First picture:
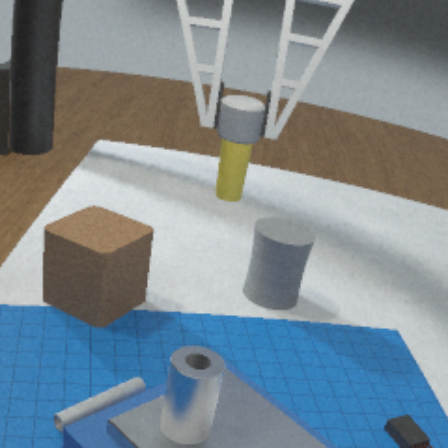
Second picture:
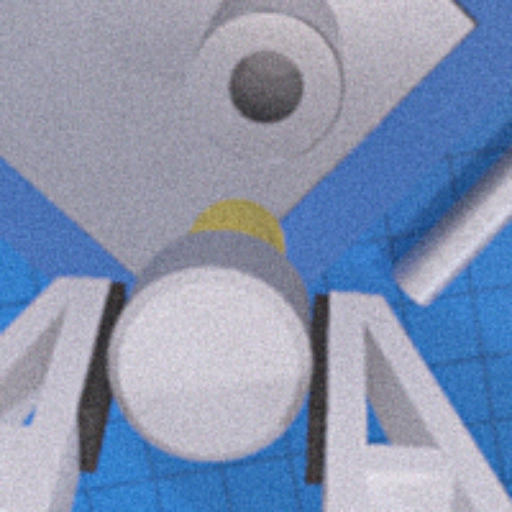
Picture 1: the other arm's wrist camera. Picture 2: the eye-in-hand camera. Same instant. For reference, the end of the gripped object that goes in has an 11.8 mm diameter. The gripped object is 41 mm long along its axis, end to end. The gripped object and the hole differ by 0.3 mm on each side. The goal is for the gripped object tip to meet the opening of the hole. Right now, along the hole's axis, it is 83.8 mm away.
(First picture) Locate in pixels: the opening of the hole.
(198, 361)
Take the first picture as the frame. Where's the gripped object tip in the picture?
(228, 195)
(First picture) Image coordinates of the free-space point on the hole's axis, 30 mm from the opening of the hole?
(208, 307)
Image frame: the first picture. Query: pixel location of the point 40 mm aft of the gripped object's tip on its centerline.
(243, 102)
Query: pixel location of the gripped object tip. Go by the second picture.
(236, 245)
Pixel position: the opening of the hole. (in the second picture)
(266, 87)
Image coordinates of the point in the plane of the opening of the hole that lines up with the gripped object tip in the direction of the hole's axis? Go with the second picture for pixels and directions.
(266, 86)
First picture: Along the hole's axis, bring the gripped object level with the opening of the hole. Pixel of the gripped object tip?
(197, 361)
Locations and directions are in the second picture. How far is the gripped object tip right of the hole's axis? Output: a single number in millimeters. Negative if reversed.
0.2
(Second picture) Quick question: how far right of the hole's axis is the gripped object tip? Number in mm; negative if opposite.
0.2
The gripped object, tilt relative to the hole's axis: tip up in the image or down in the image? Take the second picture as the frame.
down
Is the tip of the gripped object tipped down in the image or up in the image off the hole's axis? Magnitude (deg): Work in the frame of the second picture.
down, 4°
